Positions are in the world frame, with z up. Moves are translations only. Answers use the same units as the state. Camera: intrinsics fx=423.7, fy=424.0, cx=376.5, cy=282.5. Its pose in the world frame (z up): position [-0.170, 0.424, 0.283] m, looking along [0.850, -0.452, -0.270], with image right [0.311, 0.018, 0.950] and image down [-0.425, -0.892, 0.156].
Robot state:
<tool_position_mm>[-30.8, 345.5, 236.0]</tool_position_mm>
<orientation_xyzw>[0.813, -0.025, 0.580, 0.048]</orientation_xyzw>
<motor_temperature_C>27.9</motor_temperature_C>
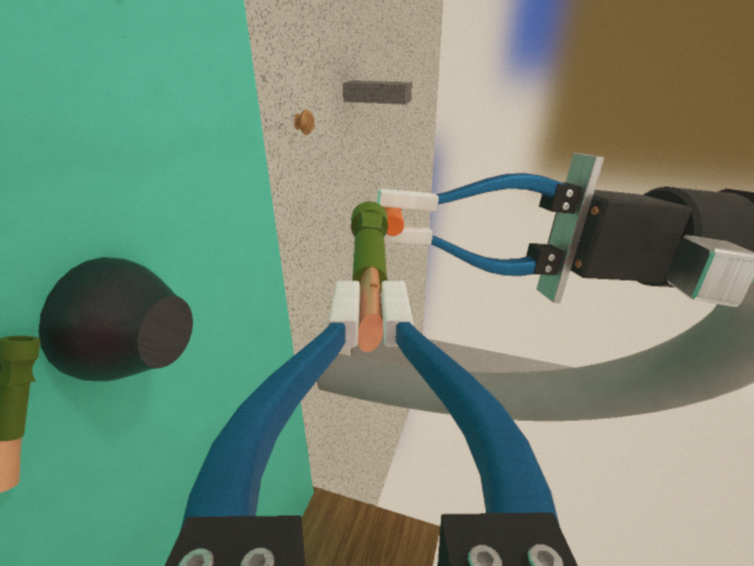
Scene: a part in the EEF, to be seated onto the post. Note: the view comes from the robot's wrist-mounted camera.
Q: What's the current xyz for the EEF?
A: [-30.8, 345.5, 236.0]
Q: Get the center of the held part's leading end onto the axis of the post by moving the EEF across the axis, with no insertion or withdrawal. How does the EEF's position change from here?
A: [3.5, -4.5, 12.6]
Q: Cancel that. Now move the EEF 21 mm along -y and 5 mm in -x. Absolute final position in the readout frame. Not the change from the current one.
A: [-35.8, 324.5, 236.0]
